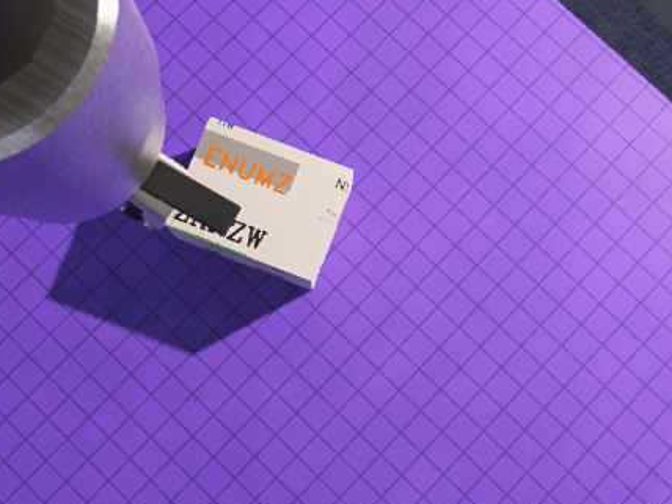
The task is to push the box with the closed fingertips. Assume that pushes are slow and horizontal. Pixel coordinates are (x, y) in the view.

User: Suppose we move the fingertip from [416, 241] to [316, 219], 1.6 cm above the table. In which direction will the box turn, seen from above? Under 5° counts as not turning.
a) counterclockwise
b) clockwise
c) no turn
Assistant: c
